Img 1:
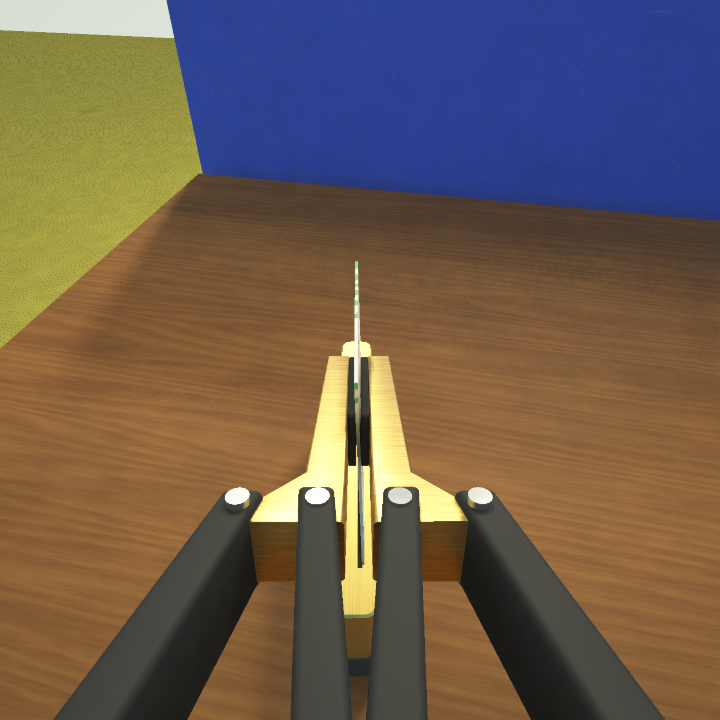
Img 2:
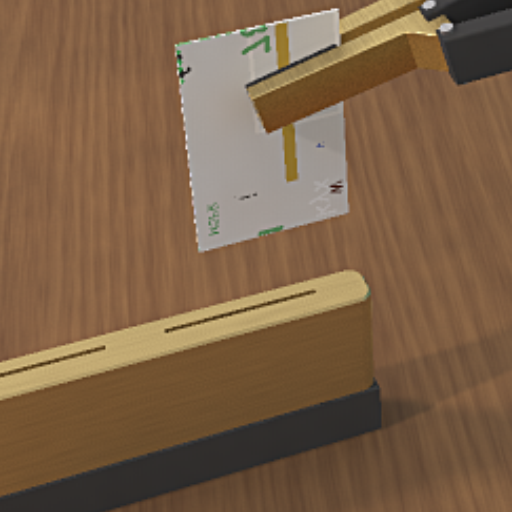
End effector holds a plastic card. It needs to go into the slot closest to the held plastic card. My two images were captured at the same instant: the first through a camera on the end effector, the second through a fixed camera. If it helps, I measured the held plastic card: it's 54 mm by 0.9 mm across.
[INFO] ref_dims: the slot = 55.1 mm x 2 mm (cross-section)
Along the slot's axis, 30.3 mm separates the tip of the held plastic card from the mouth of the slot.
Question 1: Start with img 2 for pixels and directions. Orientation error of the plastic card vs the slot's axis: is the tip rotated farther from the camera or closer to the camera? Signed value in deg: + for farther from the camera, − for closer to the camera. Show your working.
If it were straight, the plastic card would be seen about 51° from end-on
It's seen about 50° from end-on
Its upper end leans 51 - 50 = 1° closer to the camera, so its tip points farther from the camera
So: 1
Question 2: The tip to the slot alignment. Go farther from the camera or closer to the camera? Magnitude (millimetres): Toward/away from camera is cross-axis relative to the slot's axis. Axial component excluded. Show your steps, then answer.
Img 2: tip at (274, 232), slot at (241, 310)
Img 1: tip at (362, 496), slot at (359, 506)
Let g be the gap along the axis, d the offset away from img 2's camera, and s the offset to the right in img 2
s ≈ 13.7 mm
In img 2 it looks 25.8 mm out along the axis: 0.76 g + 0.65 d - 0.01 s = 25.8
In img 1 it looks 1.1 mm across the axis (right is positive): 0.97 d - 0.24 s = 1.1
Solving: g = 30.3 mm, d = 4.5 mm
So: Closer, 4.5 mm
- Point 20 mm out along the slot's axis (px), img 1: (359, 480)
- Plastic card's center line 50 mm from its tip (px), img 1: (359, 405)
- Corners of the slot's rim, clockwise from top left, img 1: (357, 456), (361, 456), (362, 567), (357, 567)
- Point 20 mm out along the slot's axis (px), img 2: (237, 267)
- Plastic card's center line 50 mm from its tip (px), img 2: (265, 116)
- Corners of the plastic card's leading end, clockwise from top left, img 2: (202, 250), (344, 212), (344, 214), (203, 251)
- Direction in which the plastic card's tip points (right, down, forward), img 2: [-0.02, 0.82, 0.57]
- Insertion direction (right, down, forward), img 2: [-0.02, 0.84, 0.55]
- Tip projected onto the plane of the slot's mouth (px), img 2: (279, 298)
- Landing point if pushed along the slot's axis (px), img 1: (362, 537)
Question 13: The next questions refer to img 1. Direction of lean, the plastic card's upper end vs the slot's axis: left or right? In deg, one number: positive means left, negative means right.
1
